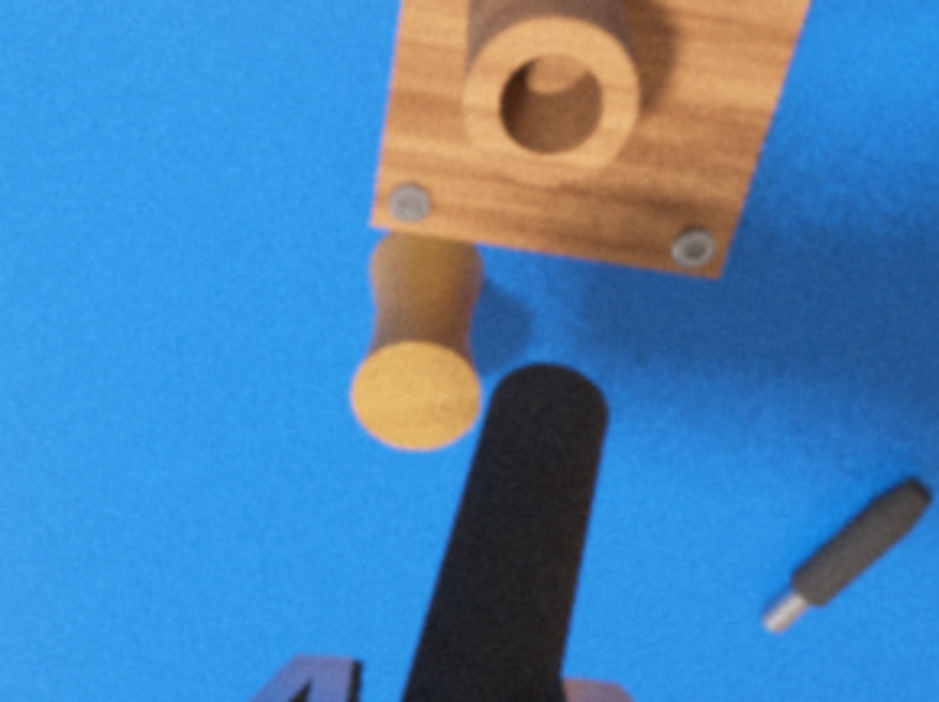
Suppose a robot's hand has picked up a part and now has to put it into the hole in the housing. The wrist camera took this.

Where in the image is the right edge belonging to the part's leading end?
x=609, y=415

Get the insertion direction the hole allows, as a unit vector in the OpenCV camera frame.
[0.05, -0.65, 0.76]

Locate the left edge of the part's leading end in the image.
x=488, y=410

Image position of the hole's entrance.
x=551, y=106

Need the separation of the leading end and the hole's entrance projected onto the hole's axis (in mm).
47

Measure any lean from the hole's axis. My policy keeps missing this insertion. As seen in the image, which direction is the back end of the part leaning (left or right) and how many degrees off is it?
Left, 9 degrees

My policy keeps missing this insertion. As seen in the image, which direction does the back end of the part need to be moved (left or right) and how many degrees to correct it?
Right, 9 degrees

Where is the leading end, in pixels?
x=548, y=413

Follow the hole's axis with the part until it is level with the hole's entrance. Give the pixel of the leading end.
x=539, y=189

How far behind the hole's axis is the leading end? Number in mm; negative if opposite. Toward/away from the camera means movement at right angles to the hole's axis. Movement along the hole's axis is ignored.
10

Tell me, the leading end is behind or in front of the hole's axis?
behind

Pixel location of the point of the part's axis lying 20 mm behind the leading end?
x=515, y=548

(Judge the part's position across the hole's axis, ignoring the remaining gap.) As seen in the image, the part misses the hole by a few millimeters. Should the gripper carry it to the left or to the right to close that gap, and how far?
To the right, 2 mm

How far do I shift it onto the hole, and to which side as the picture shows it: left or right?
2 mm to the right

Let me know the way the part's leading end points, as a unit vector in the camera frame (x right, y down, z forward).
[0.21, -0.65, 0.73]

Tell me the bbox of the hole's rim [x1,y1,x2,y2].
[498, 54, 604, 155]
